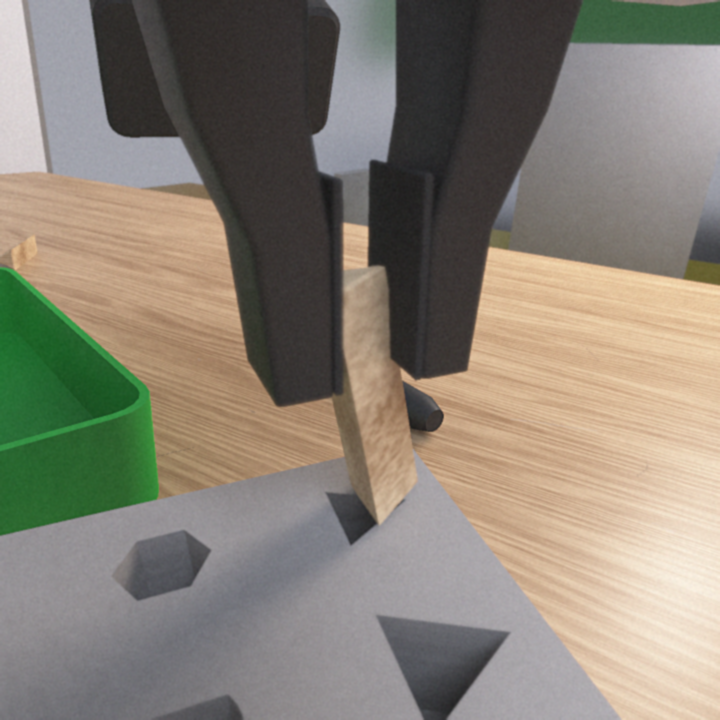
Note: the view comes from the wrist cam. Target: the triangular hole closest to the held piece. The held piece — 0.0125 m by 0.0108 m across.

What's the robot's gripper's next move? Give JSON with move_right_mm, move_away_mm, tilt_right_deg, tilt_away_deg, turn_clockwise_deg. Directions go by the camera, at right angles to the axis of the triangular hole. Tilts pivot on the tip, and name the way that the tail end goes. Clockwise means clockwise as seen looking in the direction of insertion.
{"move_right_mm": -4.0, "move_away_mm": -2.4, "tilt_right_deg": 7, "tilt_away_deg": 2, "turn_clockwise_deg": 4}
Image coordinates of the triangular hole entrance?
[360, 511]
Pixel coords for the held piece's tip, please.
[383, 498]
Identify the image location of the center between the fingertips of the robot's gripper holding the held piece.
[356, 364]
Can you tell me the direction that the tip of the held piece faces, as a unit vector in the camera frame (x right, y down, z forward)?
[0.16, 0.87, 0.46]
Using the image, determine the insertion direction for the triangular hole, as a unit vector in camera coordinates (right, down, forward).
[0.04, 0.90, 0.43]
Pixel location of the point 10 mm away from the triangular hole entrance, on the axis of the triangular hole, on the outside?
[358, 464]
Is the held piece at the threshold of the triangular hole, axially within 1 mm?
Yes
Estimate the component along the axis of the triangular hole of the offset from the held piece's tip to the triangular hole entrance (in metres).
0.0006 m
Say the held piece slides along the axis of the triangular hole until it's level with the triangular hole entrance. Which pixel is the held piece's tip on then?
[383, 501]
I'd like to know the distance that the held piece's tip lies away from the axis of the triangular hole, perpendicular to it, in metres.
0.0047 m
